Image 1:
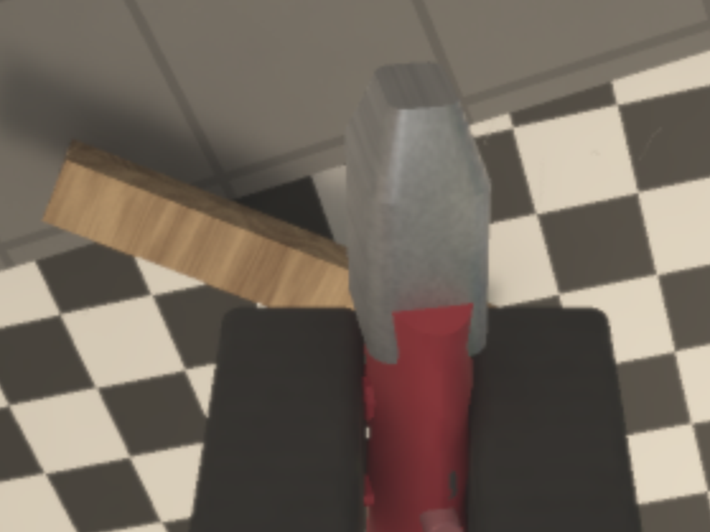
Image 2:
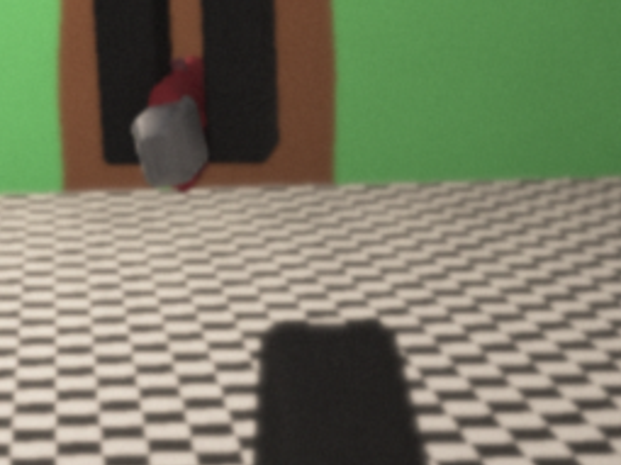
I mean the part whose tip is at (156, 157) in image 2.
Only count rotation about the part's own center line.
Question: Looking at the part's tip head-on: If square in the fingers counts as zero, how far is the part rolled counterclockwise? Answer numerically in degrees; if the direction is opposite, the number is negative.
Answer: 11
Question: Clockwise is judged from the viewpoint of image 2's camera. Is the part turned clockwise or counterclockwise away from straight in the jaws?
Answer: counterclockwise
